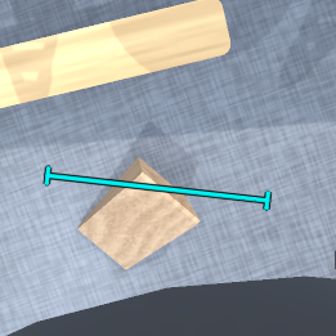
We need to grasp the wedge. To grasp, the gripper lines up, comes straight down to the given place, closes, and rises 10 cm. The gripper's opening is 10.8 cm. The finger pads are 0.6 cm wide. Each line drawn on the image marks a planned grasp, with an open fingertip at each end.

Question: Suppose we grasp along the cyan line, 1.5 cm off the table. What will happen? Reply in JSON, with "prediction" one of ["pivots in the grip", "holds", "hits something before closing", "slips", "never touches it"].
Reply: {"prediction": "slips"}
